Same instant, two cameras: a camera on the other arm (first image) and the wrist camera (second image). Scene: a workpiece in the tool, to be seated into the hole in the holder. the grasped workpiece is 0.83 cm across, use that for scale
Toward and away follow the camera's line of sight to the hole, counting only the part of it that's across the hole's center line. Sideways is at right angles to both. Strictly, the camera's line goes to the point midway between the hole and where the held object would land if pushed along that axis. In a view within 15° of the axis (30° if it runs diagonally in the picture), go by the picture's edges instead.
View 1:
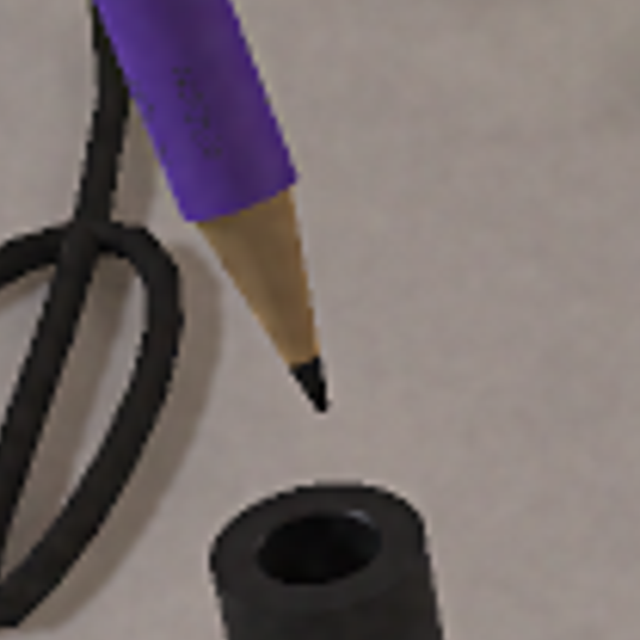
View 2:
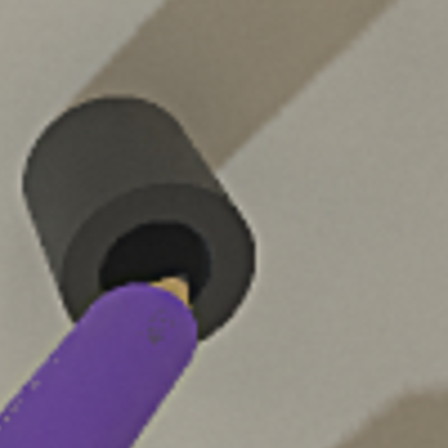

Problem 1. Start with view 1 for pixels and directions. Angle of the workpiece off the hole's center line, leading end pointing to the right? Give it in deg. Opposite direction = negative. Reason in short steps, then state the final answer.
Leading end at (323, 410)
20 mm back along its center line: (216, 138)
If it were straight, that would be at (274, 156)
The difference has a component of 53.4 px to the left
At about 15.24 px/mm, that's 53.4 / 15.24 = 3.5 mm
Its rear end leans asin(3.5 / 20) = 10° that way, so its leading end points to the right
Answer: +10
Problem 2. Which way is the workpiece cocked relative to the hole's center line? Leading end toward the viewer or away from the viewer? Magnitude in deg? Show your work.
If it were straight, the workpiece would be seen about 57° from end-on
It's seen about 74° from end-on
Its rear end leans 74 - 57 = 17° away from the viewer, so its leading end points toward the viewer
Answer: toward, 17 degrees
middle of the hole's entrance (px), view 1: (317, 546)
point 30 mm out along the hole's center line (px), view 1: (243, 176)
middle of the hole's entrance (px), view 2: (156, 271)
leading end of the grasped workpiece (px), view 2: (182, 279)
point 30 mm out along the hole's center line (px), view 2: (219, 394)
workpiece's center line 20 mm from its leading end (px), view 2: (125, 354)
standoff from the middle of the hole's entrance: 10.4 mm
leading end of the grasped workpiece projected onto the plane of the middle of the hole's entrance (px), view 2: (162, 242)
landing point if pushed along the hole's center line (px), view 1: (346, 530)
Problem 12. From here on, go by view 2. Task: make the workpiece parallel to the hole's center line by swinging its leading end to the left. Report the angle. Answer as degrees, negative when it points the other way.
+17
